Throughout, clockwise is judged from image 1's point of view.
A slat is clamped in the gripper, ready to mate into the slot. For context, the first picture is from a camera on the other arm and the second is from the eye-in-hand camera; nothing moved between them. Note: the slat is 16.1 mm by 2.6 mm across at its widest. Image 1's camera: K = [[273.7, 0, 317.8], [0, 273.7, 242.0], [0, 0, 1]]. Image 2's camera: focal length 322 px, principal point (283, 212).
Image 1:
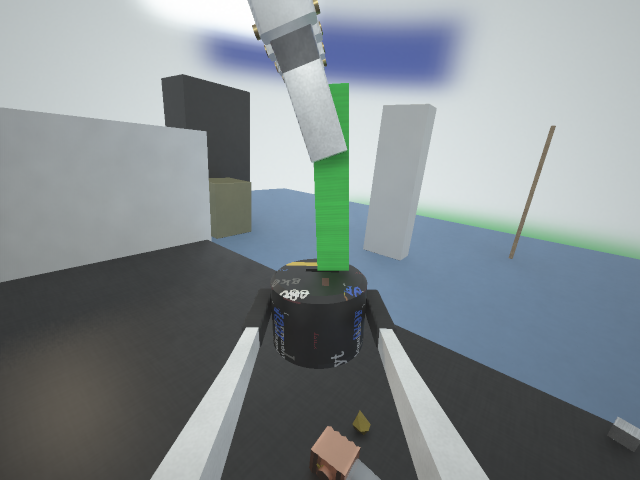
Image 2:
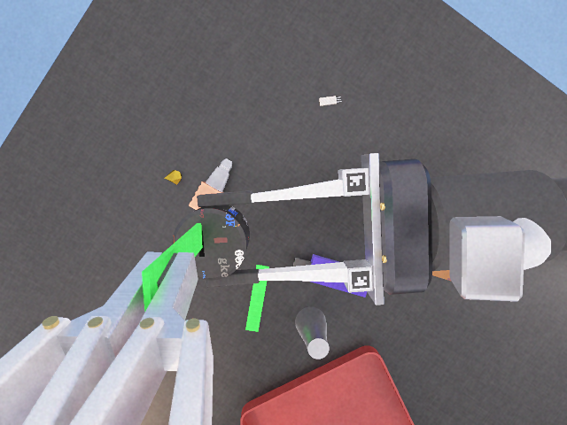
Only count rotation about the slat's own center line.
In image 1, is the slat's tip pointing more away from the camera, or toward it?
away
